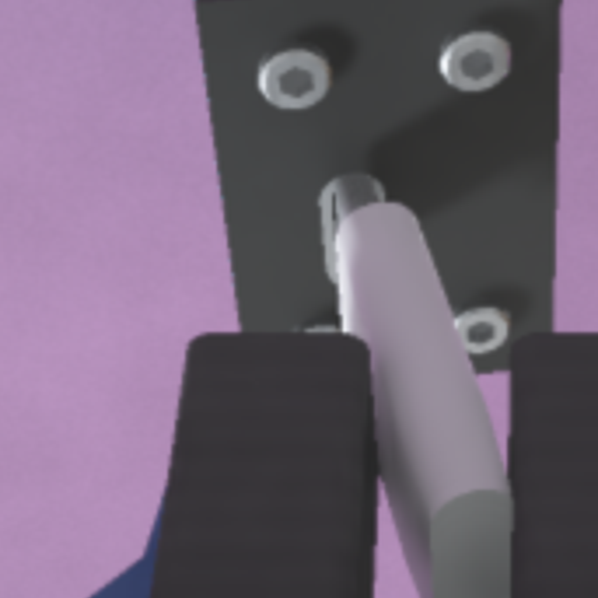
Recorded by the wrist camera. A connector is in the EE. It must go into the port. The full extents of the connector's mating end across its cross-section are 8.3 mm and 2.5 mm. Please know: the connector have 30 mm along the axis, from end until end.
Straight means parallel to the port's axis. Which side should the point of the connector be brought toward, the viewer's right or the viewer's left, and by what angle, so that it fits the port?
The viewer's right, 6°

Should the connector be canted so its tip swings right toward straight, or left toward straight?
Right

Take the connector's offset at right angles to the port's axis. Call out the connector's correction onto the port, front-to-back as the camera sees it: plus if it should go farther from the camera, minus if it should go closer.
+2.1 mm
